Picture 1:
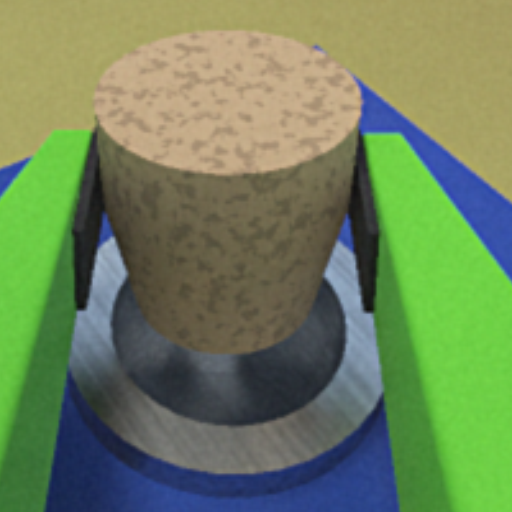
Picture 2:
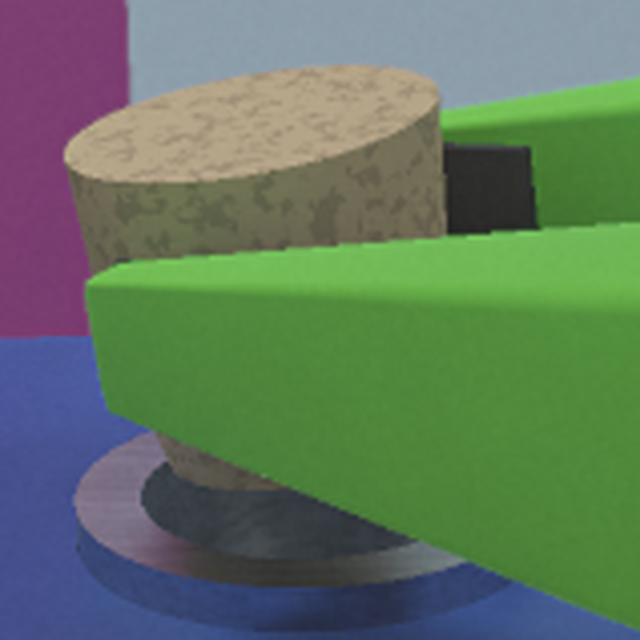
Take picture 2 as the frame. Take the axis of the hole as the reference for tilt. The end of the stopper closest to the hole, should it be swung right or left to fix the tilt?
It should be swung left.

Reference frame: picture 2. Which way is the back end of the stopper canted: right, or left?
It's canted left.

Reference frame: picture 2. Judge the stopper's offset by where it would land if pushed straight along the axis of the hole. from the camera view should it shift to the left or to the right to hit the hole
to the right

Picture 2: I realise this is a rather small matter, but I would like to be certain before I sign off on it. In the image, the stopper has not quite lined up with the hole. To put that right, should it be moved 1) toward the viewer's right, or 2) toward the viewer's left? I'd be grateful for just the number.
1

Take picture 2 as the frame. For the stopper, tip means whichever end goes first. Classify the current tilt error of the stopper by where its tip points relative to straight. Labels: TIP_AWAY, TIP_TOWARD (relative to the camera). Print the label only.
TIP_TOWARD

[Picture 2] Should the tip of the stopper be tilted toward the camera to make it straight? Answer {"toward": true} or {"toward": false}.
{"toward": false}

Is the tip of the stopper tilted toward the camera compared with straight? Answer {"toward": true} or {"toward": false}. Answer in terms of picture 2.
{"toward": true}
